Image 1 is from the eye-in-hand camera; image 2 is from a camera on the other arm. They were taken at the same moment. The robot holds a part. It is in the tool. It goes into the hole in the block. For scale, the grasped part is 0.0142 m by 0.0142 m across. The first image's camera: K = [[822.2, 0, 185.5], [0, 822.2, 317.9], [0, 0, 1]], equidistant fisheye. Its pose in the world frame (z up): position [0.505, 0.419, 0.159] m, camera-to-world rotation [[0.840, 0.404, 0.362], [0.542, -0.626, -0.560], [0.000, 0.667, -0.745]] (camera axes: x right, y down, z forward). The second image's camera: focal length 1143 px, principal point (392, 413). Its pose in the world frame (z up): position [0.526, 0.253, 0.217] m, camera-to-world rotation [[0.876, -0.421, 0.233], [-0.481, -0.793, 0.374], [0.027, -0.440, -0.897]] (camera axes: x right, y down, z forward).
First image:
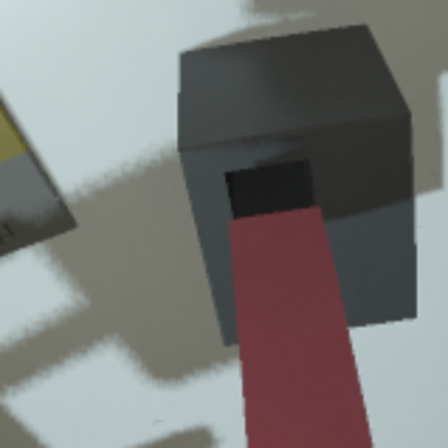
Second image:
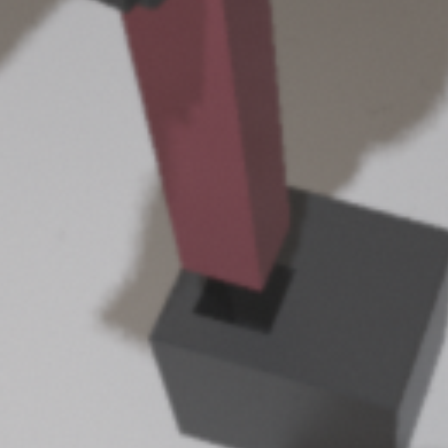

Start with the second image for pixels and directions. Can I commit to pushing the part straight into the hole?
Yes. It's lined up and straight, so slide it straight in.

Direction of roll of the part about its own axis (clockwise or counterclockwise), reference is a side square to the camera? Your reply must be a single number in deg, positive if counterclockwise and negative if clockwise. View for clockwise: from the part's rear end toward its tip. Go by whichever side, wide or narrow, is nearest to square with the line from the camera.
-28
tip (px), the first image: (280, 249)
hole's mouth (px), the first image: (272, 200)
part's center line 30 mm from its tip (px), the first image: (300, 386)
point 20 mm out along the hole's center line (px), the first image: (283, 273)
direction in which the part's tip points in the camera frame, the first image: [-0.01, -0.67, 0.75]
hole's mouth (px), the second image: (244, 291)
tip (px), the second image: (236, 245)
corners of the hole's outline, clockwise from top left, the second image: (221, 248), (296, 269), (269, 335), (191, 313)
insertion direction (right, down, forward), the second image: [-0.03, 0.44, 0.90]
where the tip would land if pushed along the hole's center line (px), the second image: (244, 290)
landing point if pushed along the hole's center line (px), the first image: (272, 200)
